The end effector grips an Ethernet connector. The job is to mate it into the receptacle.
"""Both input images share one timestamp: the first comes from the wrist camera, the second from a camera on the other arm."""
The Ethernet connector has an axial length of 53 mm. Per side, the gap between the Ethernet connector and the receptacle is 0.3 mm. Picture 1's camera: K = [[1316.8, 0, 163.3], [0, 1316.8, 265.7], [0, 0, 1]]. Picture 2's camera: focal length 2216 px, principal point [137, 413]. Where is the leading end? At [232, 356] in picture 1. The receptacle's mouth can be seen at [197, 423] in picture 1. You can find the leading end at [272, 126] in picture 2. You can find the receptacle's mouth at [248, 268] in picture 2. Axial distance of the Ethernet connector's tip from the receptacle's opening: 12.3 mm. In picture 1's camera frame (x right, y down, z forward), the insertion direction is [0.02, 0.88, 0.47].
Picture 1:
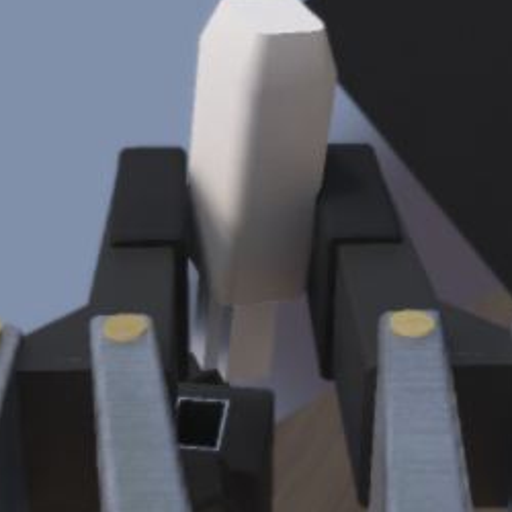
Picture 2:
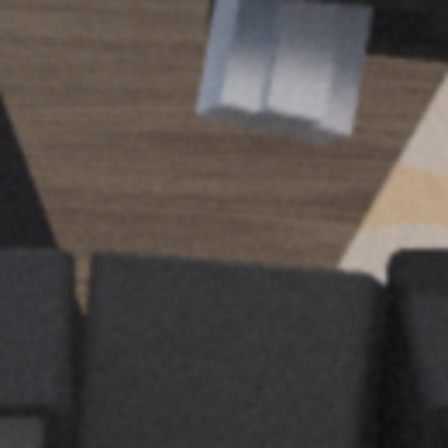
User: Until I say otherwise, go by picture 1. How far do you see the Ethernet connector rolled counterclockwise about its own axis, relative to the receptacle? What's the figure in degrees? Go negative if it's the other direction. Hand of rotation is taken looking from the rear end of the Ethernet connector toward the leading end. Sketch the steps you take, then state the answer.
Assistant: Across its leading end, its midline runs from [204, 360] to [260, 352]
Matched to the receptacle, that would run from [202, 352] to [262, 361]
So it's rolled about 27° counterclockwise
Answer: 27

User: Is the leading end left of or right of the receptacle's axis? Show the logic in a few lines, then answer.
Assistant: Leading end at [232, 356], receptacle at [197, 423]
Gap along the axis ≈ 12.3 mm
Pushed straight in, it lands at [232, 426]
Its miss has a component of 34.7 px right
Scale that way ≈ 6.66 px/mm
Offset = 34.7 / 6.66 = 5.2 mm
Answer: Right

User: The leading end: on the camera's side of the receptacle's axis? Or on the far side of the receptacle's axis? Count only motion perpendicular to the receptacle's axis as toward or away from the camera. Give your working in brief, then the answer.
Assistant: Picture 1: leading end at [232, 356], receptacle at [197, 423]
Picture 2: leading end at [272, 126], receptacle at [248, 268]
Let g be the gap along the axis, d the offset away from picture 1's camera, and s the offset to the right in picture 1
s ≈ 5.2 mm
In picture 1 it looks 9.6 mm out along the axis: 0.82 g + 0.57 d - 0.01 s = 9.6
In picture 2 it looks 0.9 mm across the axis (right is positive): -1.0 d + 0.01 s = 0.9
Solving: g = 12.4 mm, d = -0.8 mm
Answer: Camera's side

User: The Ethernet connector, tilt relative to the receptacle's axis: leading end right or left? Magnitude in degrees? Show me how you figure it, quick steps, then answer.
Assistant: Leading end at [232, 356]
50 mm back along its center line: [269, 35]
If it were straight, that would be at [233, 24]
The difference has a component of 35.8 px right
At about 7.92 px/mm, that's 35.8 / 7.92 = 4.5 mm
Its rear end leans asin(4.5 / 50) = 5° that way, so its leading end points left
Answer: Left, 5°

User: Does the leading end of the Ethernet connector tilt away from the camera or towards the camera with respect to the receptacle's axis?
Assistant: Away

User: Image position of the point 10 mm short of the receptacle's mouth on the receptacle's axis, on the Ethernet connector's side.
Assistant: [196, 367]

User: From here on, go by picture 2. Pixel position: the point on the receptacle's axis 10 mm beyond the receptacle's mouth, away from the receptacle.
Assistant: [259, 146]

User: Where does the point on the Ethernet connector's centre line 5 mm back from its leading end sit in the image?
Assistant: [282, 68]

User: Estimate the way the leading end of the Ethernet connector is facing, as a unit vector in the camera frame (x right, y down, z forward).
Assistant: [-0.17, 0.98, -0.07]

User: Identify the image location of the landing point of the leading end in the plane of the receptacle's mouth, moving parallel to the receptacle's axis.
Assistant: [258, 272]

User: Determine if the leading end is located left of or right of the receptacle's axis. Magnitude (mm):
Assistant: Right, 0.9 mm

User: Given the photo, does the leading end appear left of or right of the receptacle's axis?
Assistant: Right
